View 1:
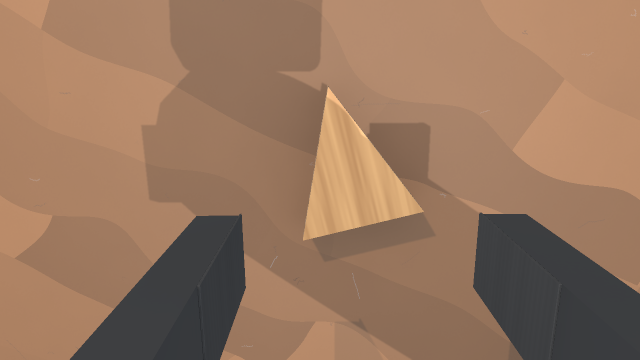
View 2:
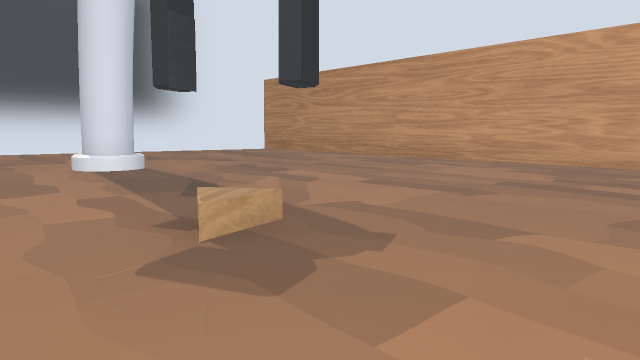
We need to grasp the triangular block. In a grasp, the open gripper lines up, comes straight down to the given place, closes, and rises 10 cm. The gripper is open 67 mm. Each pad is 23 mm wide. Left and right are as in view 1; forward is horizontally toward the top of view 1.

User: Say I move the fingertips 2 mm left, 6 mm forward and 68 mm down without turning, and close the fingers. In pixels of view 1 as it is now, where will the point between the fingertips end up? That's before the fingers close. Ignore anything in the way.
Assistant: (341, 176)

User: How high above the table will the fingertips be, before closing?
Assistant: 7 mm

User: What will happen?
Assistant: It's held firmly, and lifts cleanly.

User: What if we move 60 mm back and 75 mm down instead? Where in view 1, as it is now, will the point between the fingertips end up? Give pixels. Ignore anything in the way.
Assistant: (344, 302)

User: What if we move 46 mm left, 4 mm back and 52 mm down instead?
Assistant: (236, 209)

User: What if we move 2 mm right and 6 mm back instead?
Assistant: (365, 269)
